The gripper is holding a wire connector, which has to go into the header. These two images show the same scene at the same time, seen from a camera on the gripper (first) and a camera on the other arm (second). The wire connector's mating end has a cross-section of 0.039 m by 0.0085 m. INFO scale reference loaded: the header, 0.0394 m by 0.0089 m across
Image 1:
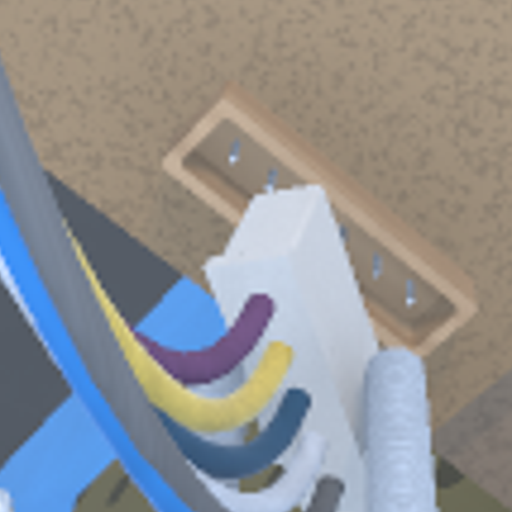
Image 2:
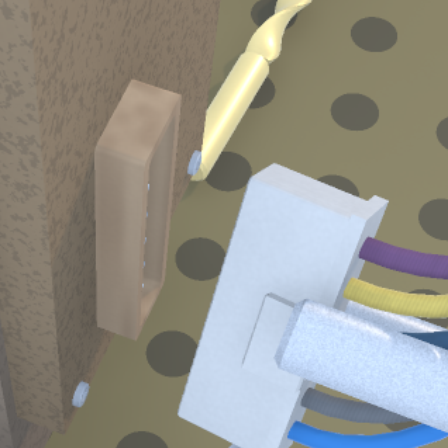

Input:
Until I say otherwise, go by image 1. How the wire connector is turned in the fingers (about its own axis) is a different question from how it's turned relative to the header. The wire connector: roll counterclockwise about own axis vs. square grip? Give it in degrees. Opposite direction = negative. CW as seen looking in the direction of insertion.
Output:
18
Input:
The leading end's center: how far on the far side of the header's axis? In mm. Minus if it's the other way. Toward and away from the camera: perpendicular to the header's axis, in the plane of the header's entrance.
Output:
5.7
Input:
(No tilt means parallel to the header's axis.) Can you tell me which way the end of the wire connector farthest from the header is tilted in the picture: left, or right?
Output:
Left
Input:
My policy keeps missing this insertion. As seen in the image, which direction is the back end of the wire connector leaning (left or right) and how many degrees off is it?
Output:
Left, 10 degrees
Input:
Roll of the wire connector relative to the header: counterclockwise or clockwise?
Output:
clockwise
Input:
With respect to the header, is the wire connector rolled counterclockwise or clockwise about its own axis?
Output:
clockwise
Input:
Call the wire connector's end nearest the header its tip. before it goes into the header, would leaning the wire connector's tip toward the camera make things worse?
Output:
yes
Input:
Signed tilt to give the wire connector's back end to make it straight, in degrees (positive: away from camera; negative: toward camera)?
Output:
-4°
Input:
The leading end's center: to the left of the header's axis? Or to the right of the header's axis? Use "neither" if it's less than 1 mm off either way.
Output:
right
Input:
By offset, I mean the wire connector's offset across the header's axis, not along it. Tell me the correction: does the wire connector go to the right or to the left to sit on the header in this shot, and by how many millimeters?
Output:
To the left, 2.5 millimeters
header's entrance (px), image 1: (323, 238)
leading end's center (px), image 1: (337, 329)
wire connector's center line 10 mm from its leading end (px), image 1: (319, 383)
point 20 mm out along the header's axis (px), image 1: (315, 327)
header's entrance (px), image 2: (155, 231)
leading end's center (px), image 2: (221, 296)
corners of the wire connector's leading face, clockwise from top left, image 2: (248, 176), (274, 160), (199, 394), (175, 416)
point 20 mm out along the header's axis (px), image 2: (289, 278)
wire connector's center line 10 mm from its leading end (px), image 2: (284, 324)
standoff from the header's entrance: 11.6 mm
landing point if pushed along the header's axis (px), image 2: (146, 269)
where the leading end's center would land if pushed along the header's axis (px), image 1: (340, 278)
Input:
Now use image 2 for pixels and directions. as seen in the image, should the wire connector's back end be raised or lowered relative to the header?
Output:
it should be raised.
